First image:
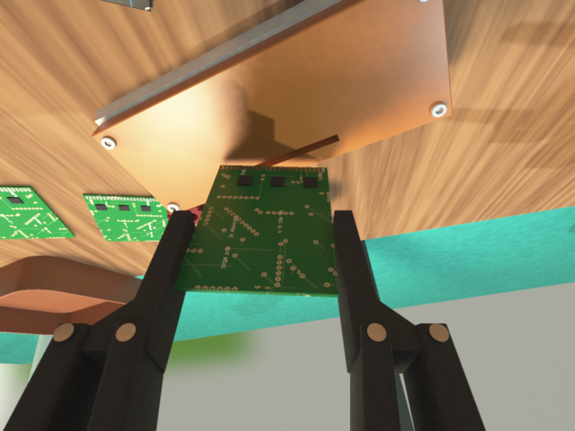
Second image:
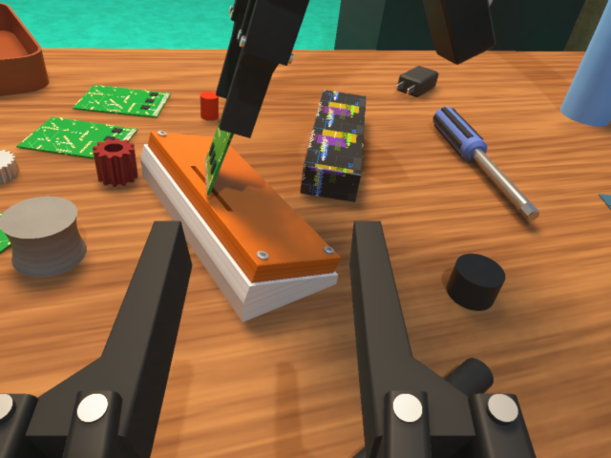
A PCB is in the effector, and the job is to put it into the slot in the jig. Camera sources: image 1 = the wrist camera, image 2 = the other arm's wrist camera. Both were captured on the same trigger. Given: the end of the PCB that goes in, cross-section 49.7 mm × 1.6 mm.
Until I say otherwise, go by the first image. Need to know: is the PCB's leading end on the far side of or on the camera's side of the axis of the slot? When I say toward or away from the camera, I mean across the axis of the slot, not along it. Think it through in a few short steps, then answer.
The first image: leading end at (273, 167), slot at (285, 157)
The second image: leading end at (206, 176), slot at (210, 187)
Let g be the gap along the axis, d the offset away from the first image's camera, and s the offset to the right in the first image
s ≈ -5.3 mm
In the first image it looks 4.6 mm out along the axis: 0.58 g + 0.81 d + 0.02 s = 4.6
In the second image it looks 5.2 mm out along the axis: 0.9 g - 0.04 d - 0.43 s = 5.2
Solving: g = 3.4 mm, d = 3.4 mm
Answer: Far side
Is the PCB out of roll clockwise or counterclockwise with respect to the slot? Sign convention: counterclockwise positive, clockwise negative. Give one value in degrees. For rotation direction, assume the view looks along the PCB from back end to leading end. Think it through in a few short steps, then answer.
Across its leading end, its midline runs from (221, 166) to (325, 168)
Matched to the slot, that would run from (228, 183) to (322, 149)
So it's rolled about 24° clockwise
Answer: -24
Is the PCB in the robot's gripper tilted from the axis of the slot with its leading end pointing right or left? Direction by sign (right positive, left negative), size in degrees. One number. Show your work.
Leading end at (273, 167)
50 mm back along its center line: (262, 245)
If it were straight, that would be at (269, 253)
The difference has a component of 7.0 px left
At about 2.86 px/mm, that's 7.0 / 2.86 = 2.4 mm
Its back end leans asin(2.4 / 50) = 3° that way, so its leading end points right
Answer: 3
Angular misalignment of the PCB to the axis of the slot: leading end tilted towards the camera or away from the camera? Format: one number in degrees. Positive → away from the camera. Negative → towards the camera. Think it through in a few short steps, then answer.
If it were straight, the PCB would be seen about 37° from end-on
It's seen about 32° from end-on
Its back end leans 37 - 32 = 5° towards the camera, so its leading end points away from the camera
Answer: 5
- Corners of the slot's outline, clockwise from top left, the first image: (235, 172), (337, 134), (339, 140), (239, 178)
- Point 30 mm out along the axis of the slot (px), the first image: (284, 201)
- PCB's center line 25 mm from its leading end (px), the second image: (221, 138)
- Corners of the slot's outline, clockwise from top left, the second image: (189, 165), (195, 166), (233, 211), (227, 211)
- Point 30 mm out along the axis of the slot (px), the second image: (224, 140)
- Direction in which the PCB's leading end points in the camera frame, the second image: [-0.42, 0.83, 0.38]
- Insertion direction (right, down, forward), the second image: [-0.34, 0.83, 0.45]
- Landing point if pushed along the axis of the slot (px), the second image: (205, 182)
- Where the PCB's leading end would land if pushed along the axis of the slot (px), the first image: (273, 162)
